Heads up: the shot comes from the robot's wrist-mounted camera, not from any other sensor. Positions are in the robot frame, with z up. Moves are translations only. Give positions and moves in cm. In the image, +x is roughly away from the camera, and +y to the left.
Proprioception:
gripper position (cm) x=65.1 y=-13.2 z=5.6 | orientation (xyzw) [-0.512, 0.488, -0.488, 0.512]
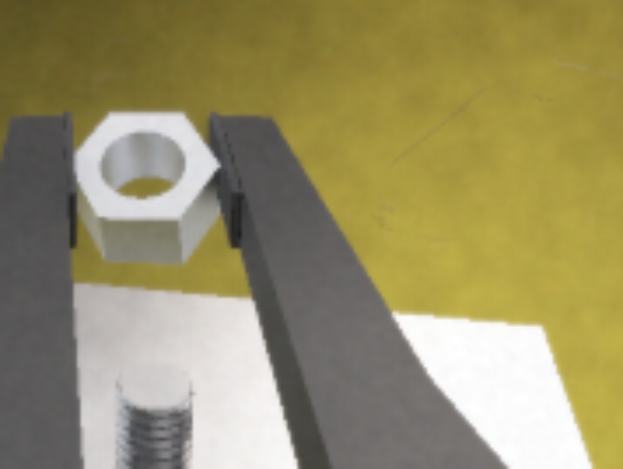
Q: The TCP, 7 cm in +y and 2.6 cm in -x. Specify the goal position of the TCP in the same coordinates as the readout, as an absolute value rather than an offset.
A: x=62.5 y=-6.2 z=5.6
